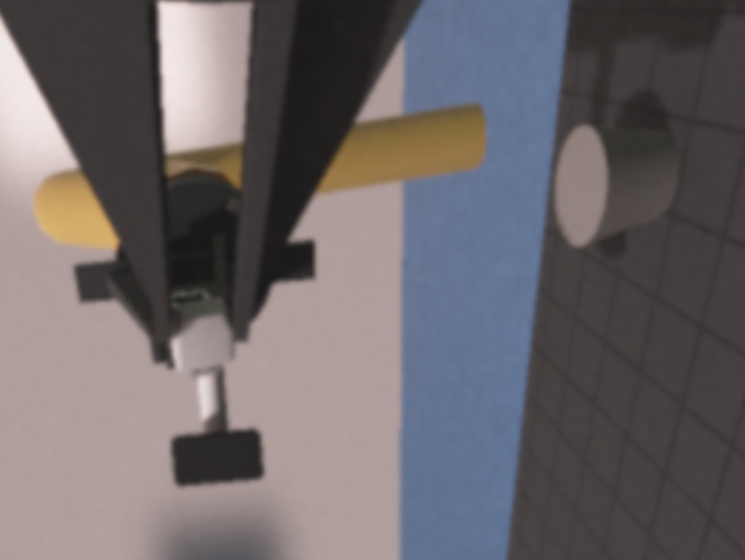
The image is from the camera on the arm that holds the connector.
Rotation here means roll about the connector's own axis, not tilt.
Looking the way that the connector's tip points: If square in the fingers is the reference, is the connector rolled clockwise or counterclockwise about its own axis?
counterclockwise
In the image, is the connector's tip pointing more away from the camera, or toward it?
away
